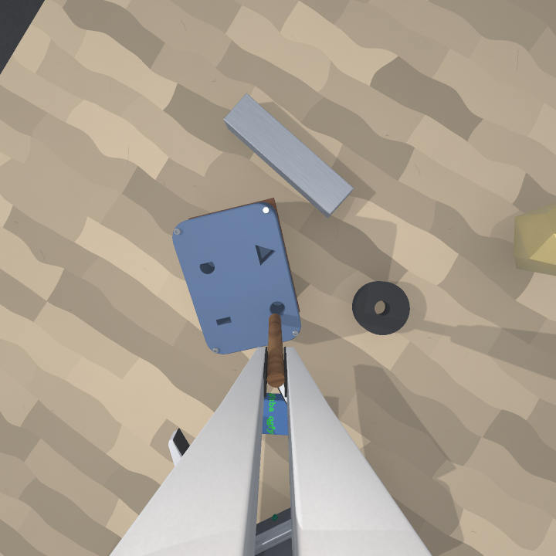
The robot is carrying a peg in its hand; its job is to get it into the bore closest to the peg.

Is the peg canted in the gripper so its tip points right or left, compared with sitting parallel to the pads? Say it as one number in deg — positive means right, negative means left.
-1
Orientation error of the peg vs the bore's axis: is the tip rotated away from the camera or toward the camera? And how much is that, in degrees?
0 degrees
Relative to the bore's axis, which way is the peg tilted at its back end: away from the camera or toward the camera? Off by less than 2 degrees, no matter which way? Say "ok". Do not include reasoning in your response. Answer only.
ok
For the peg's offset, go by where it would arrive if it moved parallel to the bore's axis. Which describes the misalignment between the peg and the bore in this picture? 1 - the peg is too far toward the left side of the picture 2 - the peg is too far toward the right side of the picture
1
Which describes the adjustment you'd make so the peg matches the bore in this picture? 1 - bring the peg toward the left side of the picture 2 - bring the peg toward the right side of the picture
2
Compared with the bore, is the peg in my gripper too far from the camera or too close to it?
It's too far from the camera.
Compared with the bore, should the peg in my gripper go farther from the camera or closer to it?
It should go closer to the camera.
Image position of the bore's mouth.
(277, 309)
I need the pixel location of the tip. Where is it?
(274, 319)
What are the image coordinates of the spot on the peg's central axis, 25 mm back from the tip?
(275, 335)
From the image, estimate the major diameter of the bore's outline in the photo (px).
15 px
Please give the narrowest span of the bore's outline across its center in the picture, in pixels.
14 px
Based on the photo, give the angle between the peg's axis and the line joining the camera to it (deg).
23 degrees
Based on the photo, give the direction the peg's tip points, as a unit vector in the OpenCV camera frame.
[-0.02, -0.26, 0.96]
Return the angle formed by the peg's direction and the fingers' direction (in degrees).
1 degree
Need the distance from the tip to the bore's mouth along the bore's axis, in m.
0.002 m
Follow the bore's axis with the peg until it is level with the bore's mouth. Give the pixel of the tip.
(274, 317)
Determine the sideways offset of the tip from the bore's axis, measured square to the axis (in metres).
0.007 m
